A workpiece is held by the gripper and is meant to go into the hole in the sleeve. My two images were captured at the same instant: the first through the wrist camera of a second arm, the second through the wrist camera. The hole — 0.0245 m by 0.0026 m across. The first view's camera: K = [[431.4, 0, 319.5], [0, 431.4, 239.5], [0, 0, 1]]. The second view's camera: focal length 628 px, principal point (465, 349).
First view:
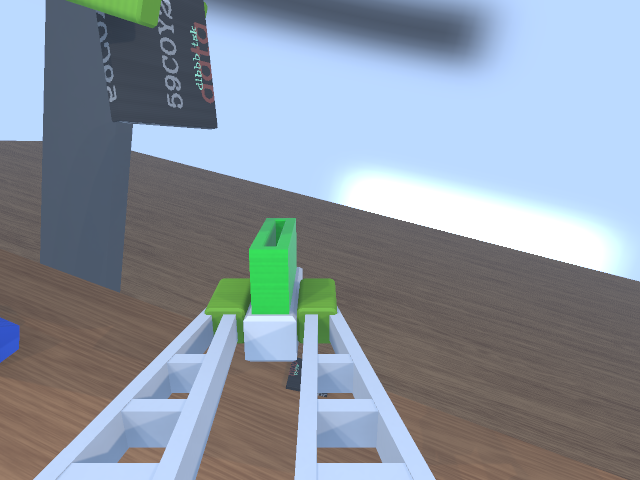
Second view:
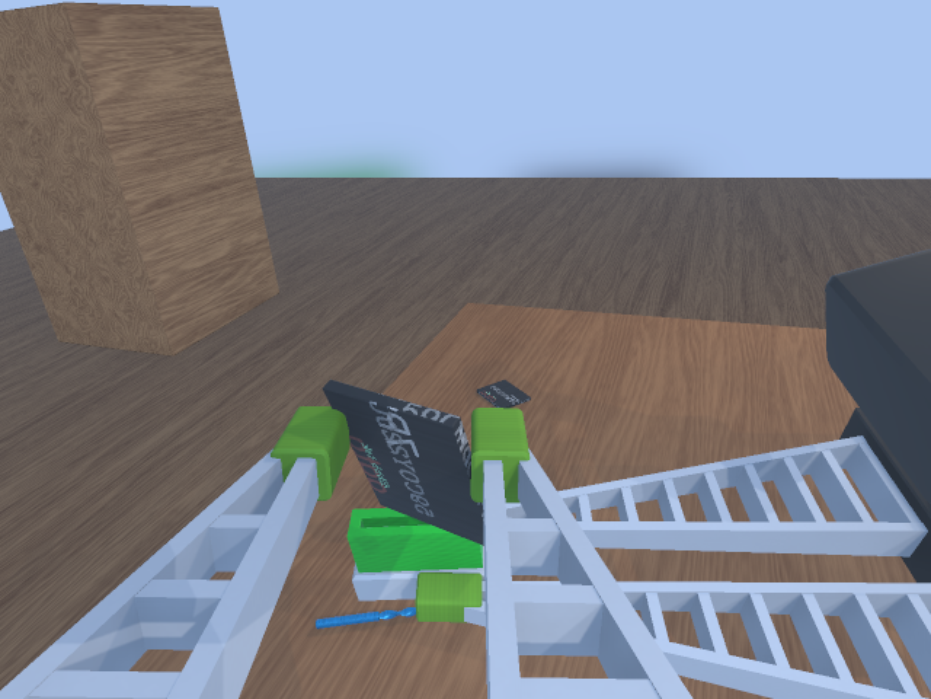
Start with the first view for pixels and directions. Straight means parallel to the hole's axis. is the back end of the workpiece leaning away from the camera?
yes

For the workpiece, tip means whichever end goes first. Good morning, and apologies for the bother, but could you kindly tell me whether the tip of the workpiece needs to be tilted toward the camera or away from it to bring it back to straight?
Away

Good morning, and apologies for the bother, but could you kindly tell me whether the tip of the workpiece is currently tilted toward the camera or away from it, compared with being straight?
Toward

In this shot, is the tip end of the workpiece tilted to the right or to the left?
It's tilted to the right.

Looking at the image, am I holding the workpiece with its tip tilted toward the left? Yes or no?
No

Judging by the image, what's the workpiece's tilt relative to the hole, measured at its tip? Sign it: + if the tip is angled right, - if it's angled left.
3°

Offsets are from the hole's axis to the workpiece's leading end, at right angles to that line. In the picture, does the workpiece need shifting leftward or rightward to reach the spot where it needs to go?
It needs shifting rightward.

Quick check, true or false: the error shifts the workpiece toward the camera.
True

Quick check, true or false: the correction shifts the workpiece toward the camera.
False

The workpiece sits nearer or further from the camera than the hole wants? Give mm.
Nearer, 5 mm.
